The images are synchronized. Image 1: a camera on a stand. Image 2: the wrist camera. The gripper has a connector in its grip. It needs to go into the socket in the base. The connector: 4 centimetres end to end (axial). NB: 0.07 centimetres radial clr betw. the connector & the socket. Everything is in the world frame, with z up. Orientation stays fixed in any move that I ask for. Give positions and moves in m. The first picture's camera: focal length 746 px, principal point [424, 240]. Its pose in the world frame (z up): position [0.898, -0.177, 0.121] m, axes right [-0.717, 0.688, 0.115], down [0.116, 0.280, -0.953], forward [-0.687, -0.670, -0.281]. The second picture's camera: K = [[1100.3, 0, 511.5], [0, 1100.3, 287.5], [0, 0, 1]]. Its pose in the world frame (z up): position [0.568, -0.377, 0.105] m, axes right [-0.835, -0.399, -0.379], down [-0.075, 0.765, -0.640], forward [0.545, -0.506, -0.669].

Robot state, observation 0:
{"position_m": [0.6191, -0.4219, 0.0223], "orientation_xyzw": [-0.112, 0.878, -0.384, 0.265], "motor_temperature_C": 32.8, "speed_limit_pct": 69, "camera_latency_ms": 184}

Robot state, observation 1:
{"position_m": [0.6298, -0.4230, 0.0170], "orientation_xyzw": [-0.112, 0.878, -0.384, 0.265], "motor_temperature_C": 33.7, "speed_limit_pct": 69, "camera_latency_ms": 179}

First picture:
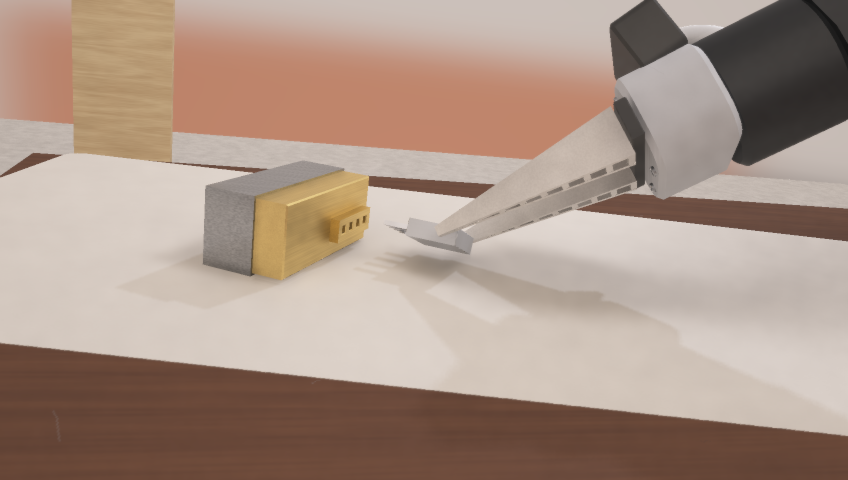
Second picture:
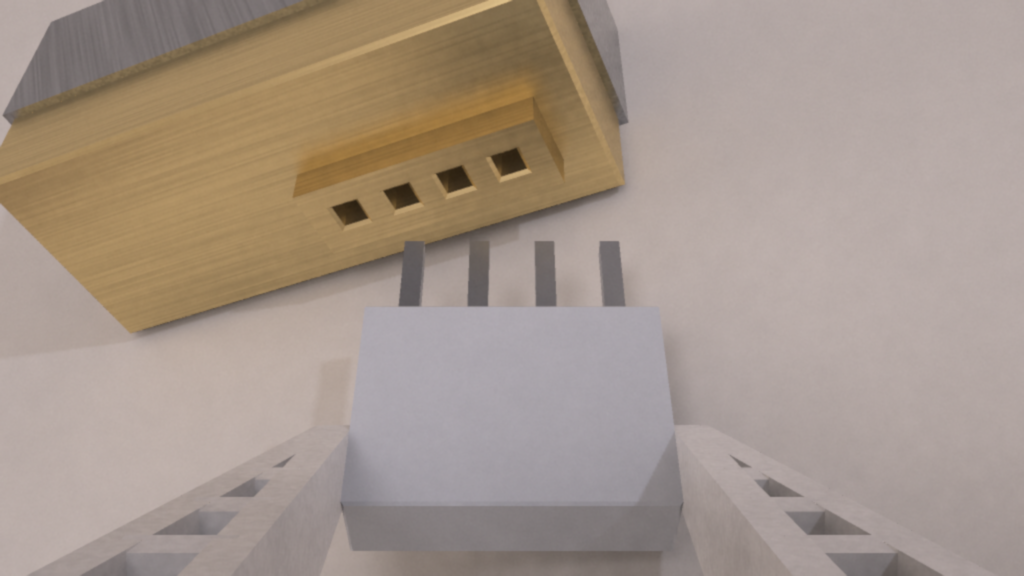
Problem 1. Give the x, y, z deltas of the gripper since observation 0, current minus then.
[0.0107, -0.0011, -0.0053]
